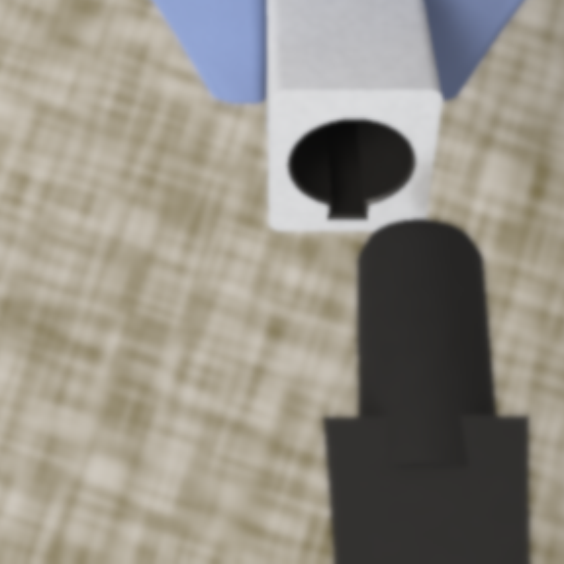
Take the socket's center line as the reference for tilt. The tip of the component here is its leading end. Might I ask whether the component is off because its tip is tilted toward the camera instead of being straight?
Yes
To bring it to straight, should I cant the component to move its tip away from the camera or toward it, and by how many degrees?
Tip away from the camera, 9°
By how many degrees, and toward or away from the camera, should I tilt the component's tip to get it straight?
9 degrees, away from the camera.
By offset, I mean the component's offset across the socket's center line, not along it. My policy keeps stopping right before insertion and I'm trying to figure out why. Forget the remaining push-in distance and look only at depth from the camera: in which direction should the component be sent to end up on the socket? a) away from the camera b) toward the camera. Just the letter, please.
b
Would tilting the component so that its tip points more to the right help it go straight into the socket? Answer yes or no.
no
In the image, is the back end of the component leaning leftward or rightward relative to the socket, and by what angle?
Leftward, 5°
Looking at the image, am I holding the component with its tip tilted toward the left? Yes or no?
No
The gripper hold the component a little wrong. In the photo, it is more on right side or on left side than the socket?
Right side
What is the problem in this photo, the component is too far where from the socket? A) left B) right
B
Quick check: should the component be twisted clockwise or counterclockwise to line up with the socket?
clockwise
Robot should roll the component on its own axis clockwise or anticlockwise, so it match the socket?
clockwise
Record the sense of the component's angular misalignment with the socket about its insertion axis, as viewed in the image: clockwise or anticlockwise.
anticlockwise
